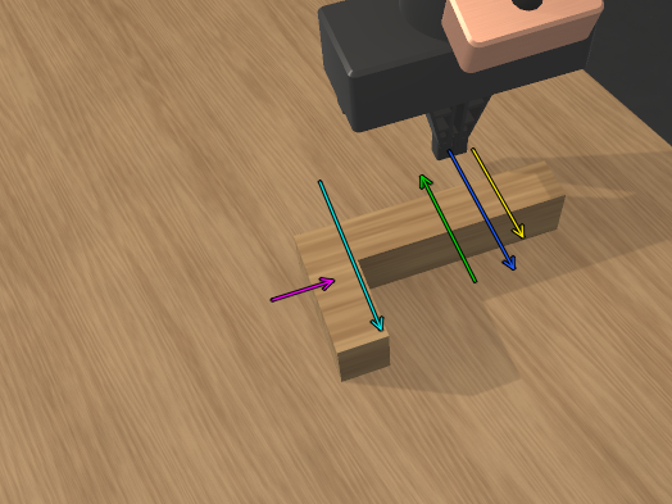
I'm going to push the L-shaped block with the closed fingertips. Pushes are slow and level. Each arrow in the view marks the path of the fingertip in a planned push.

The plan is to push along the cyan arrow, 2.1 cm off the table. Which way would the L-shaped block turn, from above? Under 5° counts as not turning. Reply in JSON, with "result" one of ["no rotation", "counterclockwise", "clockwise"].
{"result": "counterclockwise"}
